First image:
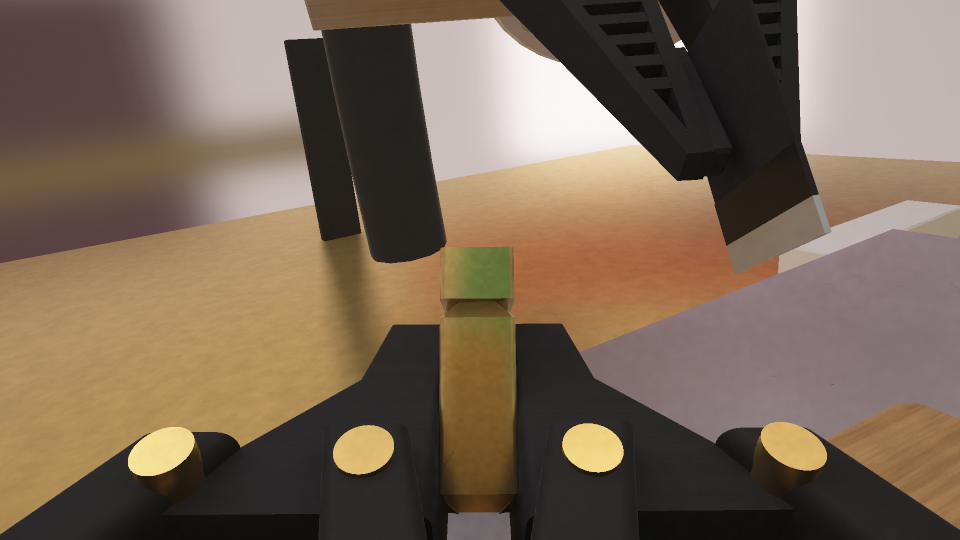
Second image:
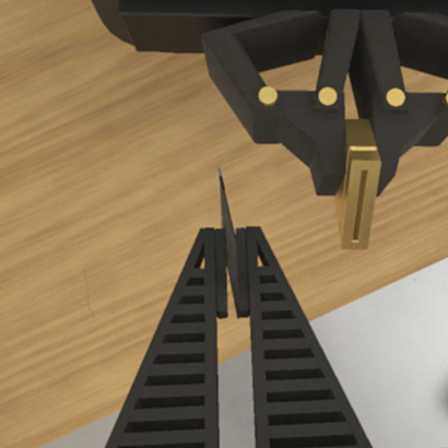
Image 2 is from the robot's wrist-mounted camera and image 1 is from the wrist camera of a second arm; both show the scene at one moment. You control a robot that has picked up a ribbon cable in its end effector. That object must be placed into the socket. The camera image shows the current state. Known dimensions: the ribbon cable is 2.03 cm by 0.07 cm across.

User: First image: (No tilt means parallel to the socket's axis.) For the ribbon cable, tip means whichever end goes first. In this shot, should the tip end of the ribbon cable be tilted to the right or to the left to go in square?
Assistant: It should be tilted to the left.
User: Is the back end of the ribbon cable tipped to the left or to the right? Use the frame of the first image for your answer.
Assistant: left
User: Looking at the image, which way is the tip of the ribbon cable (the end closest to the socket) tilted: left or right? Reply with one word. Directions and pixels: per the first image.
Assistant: right
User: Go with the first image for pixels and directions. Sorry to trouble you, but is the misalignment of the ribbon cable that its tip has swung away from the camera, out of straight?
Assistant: Yes
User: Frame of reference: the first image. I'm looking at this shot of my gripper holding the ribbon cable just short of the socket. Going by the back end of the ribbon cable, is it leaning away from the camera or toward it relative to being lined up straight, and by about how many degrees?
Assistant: Toward the camera, 4.0°
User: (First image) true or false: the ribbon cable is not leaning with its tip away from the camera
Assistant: false
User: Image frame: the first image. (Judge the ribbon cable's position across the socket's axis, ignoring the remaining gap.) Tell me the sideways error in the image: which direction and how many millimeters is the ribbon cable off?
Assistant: Right, 34.1 mm
